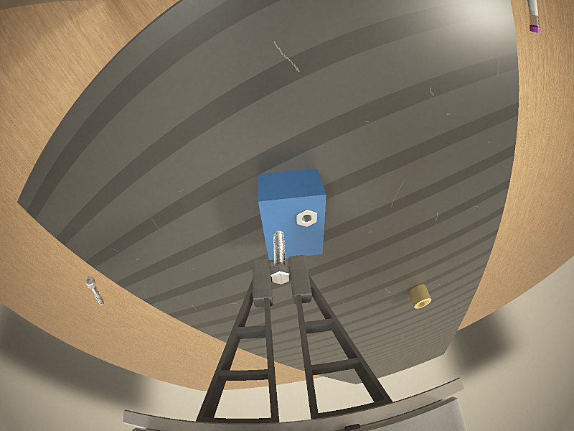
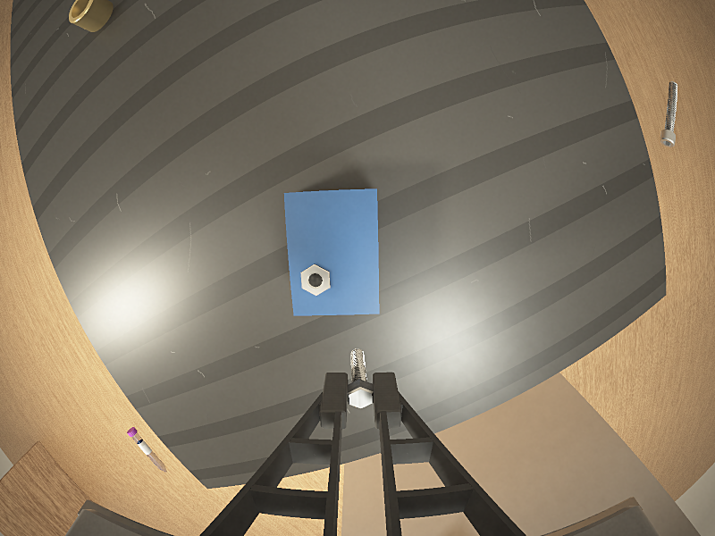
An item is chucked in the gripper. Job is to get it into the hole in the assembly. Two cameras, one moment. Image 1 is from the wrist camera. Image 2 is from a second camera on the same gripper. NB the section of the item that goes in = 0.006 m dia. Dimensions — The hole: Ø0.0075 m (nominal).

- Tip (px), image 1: (278, 234)
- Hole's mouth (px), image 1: (307, 219)
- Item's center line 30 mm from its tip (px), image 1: (280, 277)
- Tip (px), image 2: (357, 353)
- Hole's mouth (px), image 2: (315, 280)
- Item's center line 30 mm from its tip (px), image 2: (360, 397)
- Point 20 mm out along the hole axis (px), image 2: (309, 293)
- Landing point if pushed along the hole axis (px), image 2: (357, 322)
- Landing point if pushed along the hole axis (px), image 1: (275, 196)

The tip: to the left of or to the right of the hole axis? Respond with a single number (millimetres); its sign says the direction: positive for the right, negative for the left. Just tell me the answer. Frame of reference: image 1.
-19.4

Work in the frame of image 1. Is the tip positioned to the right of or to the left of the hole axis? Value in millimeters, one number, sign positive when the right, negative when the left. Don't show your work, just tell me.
-19.4

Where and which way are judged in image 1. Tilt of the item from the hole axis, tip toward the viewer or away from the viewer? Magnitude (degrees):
Away, 3°

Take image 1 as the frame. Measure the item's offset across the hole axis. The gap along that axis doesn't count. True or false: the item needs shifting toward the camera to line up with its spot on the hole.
False

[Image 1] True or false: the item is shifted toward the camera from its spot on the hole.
True

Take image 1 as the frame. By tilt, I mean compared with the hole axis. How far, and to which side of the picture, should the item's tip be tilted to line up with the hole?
2° to the left

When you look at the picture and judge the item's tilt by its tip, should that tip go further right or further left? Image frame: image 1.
The tip should go further left.
